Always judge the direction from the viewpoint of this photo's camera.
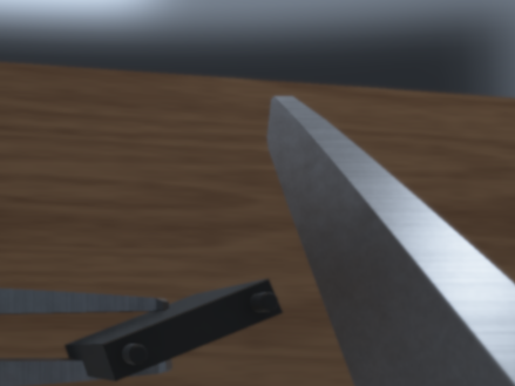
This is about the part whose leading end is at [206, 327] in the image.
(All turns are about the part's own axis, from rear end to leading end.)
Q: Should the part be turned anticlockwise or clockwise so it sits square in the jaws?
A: Clockwise
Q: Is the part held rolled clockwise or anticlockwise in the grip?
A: Anticlockwise
